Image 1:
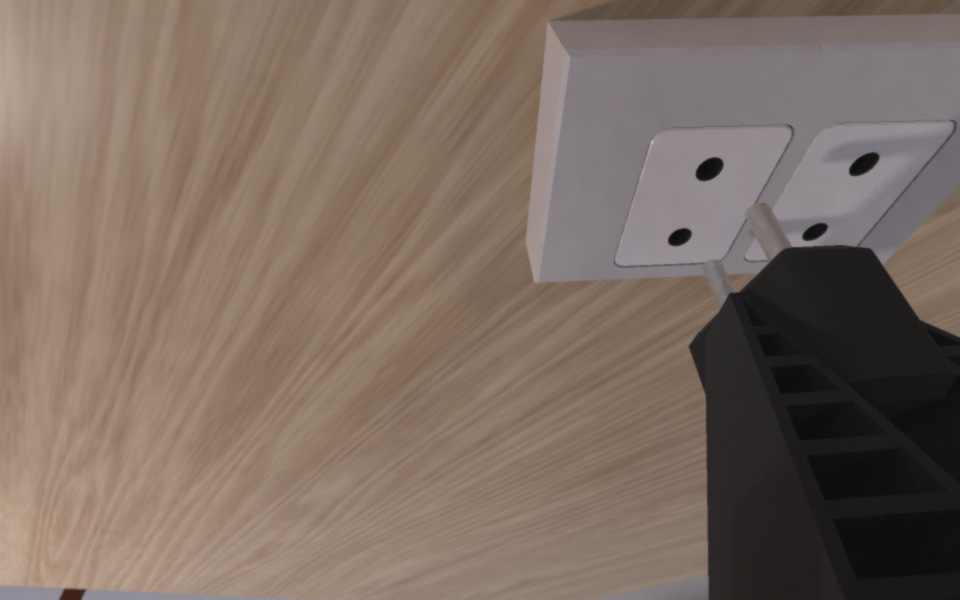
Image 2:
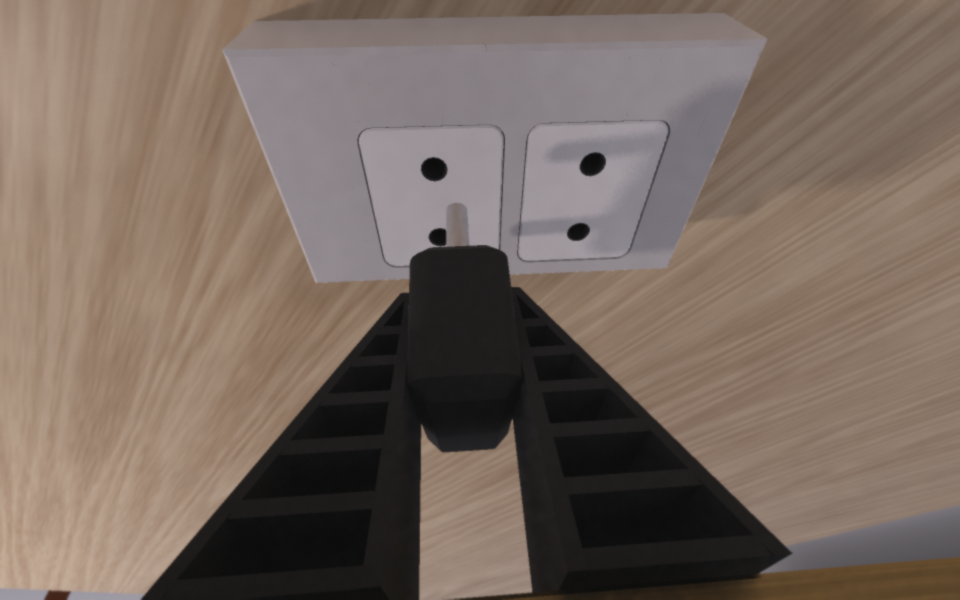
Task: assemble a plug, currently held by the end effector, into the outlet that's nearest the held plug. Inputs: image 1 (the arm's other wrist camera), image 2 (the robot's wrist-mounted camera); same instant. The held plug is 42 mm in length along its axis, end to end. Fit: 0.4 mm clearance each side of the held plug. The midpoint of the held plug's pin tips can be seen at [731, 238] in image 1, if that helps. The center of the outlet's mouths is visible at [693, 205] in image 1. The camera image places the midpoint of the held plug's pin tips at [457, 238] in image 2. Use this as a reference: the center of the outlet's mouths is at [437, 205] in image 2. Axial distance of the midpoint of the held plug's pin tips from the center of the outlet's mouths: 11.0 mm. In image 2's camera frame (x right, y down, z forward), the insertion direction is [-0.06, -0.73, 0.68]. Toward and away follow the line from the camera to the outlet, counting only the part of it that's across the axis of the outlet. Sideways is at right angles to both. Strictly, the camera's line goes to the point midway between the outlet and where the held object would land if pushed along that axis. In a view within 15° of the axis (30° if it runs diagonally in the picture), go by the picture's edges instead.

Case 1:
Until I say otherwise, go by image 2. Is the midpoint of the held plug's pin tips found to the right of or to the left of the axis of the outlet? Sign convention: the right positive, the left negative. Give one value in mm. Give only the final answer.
4.6
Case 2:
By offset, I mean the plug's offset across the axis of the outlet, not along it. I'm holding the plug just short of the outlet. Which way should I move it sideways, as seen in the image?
Left.
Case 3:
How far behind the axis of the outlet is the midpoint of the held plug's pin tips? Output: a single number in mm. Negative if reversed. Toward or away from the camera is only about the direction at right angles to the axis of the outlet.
1.0
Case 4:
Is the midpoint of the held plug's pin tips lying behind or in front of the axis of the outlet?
behind
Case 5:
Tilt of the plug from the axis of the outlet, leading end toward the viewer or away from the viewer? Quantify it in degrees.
12 degrees toward
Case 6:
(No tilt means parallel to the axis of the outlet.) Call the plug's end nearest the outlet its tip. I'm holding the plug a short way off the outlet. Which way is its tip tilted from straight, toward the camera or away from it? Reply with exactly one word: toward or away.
toward
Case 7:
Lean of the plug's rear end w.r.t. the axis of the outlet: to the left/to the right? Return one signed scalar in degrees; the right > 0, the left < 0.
1
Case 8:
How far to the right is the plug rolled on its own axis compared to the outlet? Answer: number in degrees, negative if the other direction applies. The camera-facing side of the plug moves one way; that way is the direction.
0
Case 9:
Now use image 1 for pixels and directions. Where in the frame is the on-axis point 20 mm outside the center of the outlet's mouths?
[732, 262]
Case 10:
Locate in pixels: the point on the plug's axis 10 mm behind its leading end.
[749, 275]
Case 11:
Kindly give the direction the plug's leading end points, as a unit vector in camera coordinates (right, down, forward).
[-0.07, -0.86, 0.51]
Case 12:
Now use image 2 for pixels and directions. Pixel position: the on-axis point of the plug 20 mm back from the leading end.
[461, 317]
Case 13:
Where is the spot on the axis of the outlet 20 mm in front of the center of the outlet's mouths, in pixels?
[436, 262]
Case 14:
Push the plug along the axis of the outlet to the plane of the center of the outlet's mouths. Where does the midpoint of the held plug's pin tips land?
[456, 209]
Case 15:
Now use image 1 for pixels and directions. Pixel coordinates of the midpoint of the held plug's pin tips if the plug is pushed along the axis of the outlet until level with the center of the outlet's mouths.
[710, 209]
